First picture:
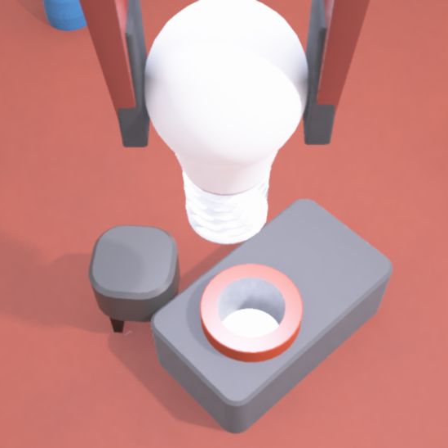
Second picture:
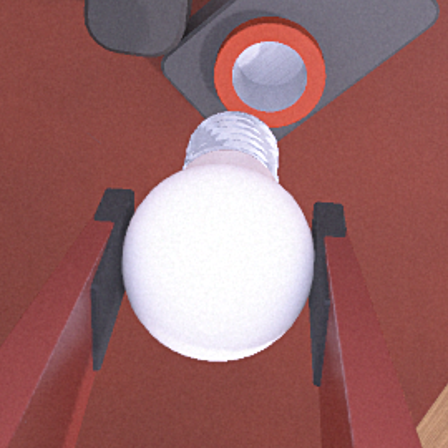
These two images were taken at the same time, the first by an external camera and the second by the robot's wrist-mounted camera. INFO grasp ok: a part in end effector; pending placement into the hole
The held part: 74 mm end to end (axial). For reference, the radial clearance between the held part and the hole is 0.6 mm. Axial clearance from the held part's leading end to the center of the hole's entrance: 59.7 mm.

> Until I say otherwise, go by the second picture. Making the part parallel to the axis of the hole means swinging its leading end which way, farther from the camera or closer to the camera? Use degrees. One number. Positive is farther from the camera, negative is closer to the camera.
0
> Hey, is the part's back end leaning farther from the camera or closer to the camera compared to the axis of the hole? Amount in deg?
0°
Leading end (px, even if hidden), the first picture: (226, 213)
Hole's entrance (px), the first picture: (251, 306)
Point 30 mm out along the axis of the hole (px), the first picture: (253, 264)
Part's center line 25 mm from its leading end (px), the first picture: (226, 160)
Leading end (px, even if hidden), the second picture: (233, 149)
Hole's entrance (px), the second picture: (269, 77)
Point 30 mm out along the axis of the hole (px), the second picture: (268, 110)
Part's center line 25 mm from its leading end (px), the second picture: (227, 193)
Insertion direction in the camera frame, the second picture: [0.03, -0.36, 0.93]
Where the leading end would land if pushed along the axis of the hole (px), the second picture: (243, 75)
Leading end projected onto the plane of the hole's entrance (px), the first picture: (227, 306)
